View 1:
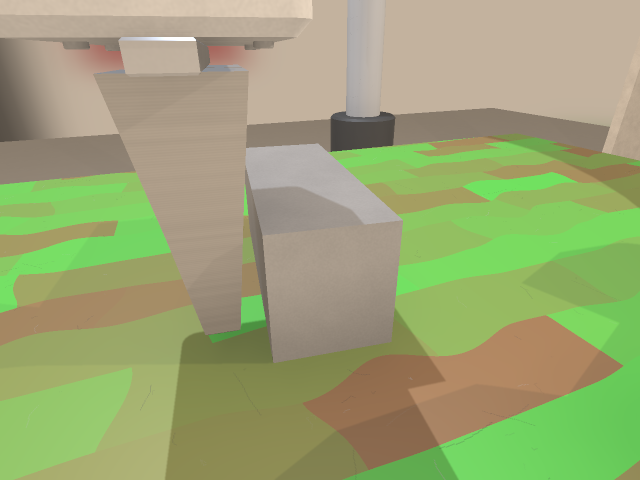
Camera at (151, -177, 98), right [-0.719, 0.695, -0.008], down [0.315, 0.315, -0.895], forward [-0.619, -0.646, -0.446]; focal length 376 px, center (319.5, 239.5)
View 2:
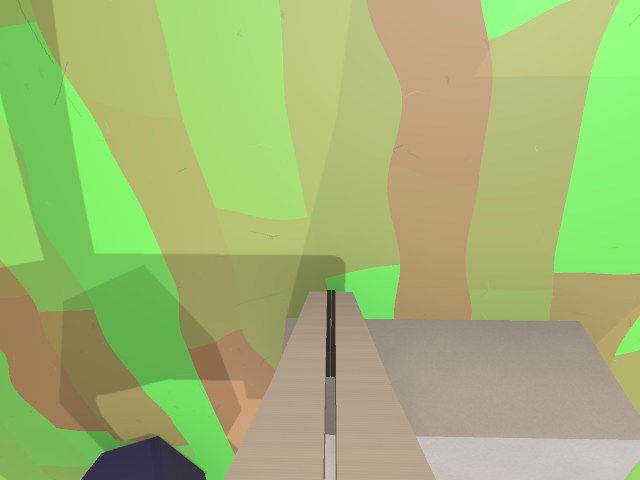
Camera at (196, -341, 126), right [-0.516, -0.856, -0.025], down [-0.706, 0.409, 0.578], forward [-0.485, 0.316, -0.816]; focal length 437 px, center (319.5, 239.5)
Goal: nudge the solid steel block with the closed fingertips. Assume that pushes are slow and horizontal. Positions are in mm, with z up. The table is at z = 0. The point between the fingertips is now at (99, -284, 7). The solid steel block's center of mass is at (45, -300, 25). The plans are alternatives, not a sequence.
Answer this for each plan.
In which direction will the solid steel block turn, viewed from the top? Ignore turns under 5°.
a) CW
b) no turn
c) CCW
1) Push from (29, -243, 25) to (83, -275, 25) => a
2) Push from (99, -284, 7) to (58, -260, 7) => c
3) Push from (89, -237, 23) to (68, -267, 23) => b
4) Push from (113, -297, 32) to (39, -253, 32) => c
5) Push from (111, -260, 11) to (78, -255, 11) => c
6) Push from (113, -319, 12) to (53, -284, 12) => c
